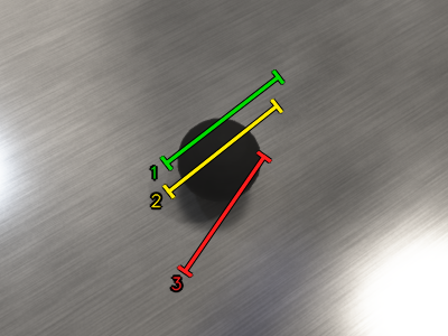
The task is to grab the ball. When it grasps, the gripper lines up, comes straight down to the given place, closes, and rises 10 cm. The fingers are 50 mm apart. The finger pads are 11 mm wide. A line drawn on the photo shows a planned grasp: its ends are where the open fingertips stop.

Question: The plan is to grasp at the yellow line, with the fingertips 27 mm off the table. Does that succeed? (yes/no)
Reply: no
